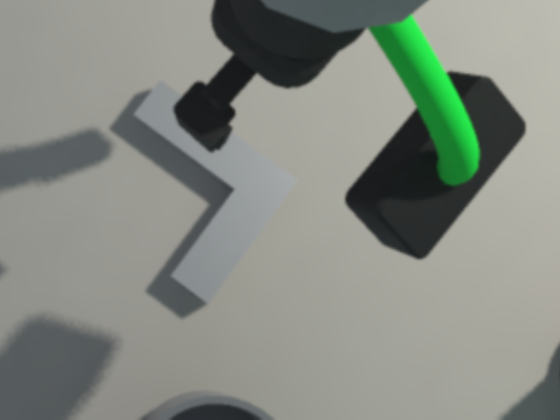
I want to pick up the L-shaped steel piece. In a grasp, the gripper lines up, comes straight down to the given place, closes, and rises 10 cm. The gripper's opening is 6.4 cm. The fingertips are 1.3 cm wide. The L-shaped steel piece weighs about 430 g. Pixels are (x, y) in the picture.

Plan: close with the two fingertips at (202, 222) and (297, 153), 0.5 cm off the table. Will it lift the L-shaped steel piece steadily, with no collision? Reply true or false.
false
